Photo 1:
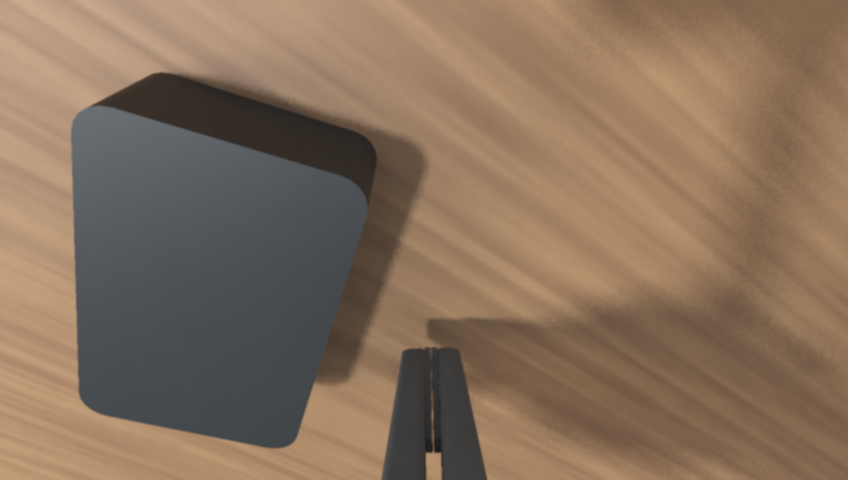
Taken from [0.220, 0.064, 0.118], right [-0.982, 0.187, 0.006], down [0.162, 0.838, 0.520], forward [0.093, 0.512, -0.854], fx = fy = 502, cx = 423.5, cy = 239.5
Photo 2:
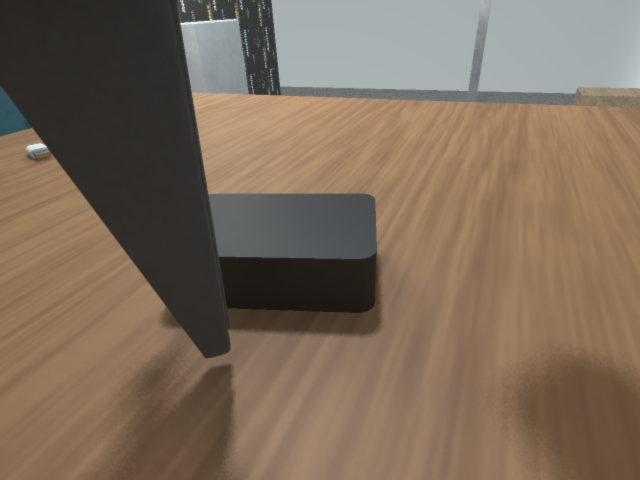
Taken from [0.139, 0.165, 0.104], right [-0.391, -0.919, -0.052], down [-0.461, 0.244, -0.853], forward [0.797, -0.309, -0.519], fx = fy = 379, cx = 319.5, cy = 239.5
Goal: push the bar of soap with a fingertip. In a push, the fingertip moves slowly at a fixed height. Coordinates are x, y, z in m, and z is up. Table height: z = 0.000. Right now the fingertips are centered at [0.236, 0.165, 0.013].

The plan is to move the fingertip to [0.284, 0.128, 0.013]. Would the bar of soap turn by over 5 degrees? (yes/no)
no
